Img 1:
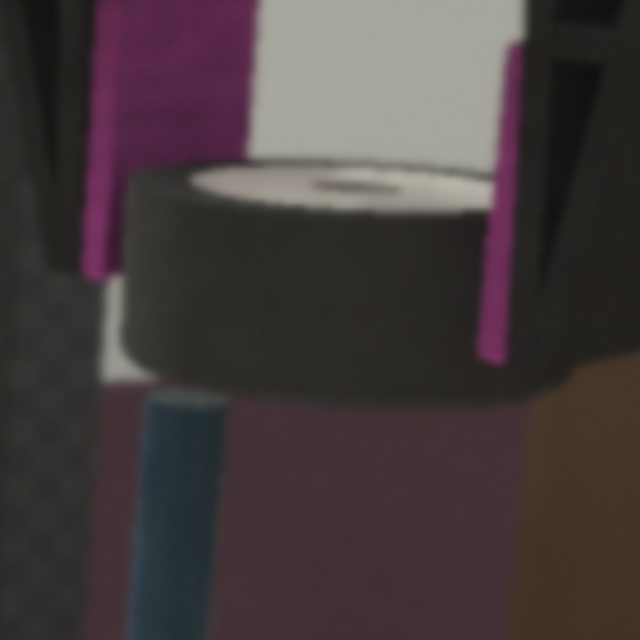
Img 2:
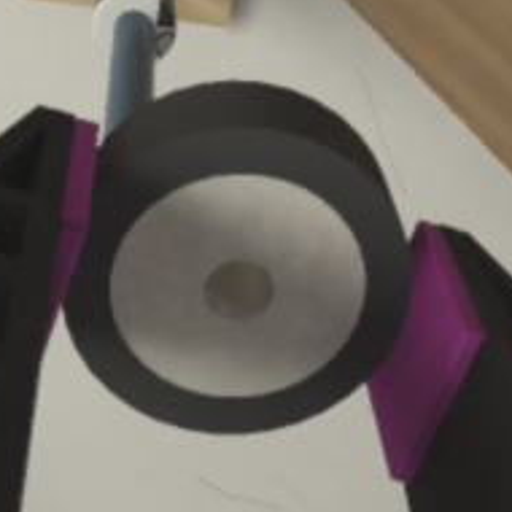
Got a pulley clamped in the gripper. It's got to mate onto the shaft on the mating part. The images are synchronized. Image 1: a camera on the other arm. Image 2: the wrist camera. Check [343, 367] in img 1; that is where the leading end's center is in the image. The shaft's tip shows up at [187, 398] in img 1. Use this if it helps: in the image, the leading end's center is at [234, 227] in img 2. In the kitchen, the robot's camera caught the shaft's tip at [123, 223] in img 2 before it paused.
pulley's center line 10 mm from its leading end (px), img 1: [353, 223]
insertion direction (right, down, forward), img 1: [-0.05, 0.97, 0.26]
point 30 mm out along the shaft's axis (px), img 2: [114, 400]
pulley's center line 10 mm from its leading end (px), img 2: [238, 277]
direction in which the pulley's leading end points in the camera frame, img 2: [-0.12, -0.42, 0.90]
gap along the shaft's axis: 3.5 mm
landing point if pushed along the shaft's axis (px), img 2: [232, 211]
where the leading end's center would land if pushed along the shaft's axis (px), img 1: [338, 416]

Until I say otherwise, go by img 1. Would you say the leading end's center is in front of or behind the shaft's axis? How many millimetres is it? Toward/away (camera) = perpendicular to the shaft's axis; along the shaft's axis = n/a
2.2 mm in front

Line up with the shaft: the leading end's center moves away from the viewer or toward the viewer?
away

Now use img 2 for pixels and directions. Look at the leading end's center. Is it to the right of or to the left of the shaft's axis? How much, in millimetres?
10.7 mm right
